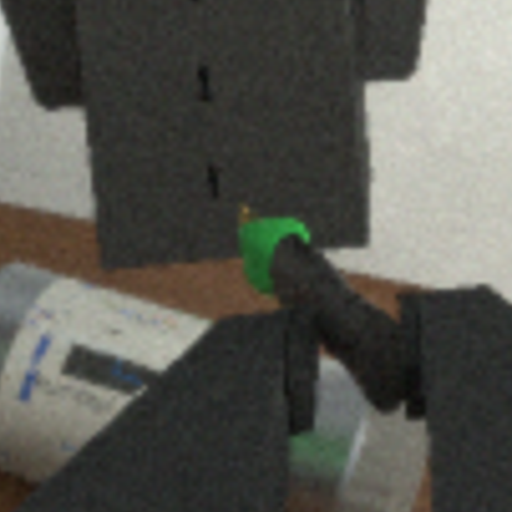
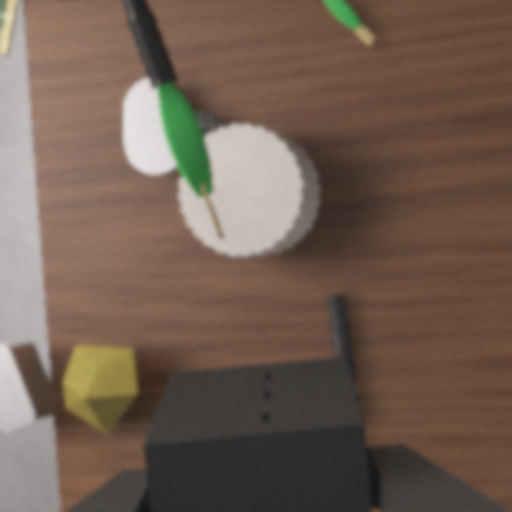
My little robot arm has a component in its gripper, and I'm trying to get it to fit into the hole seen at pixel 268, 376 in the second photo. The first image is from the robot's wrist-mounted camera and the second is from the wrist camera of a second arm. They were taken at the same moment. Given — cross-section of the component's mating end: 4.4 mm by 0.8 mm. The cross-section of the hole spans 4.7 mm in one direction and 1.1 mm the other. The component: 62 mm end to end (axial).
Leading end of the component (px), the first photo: [245, 224]
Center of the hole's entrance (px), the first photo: [213, 183]
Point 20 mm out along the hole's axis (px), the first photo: [197, 216]
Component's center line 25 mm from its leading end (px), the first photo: [289, 269]
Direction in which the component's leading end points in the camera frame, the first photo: [-0.29, -0.07, 0.95]
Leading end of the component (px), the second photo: [221, 237]
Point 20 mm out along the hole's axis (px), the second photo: [257, 269]
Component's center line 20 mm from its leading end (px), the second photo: [181, 129]
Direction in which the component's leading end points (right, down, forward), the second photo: [0.32, 0.92, 0.21]
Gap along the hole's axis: 26 mm
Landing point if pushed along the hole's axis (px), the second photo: [236, 379]
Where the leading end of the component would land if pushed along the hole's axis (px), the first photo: [260, 179]
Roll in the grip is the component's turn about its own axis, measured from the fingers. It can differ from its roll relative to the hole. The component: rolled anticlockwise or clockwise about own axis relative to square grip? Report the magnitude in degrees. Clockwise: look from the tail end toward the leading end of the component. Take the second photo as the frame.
Unclear from this view: somewhere between 16 degrees clockwise and 19 degrees anticlockwise. A closer look or another angle would help.
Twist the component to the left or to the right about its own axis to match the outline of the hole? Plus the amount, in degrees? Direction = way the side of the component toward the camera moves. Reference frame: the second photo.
Can't tell exactly from this view: probably between 31 degrees left and 3 degrees right. I'd look again from closer, or from another side.
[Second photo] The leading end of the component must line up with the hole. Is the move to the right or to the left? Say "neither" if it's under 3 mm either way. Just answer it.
Right
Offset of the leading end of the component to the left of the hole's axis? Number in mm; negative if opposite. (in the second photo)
6
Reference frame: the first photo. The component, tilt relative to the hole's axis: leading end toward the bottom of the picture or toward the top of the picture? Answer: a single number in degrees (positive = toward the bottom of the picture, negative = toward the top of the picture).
2
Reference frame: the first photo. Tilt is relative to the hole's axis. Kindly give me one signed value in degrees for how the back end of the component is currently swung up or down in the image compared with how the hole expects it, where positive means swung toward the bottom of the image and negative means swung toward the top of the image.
-2°
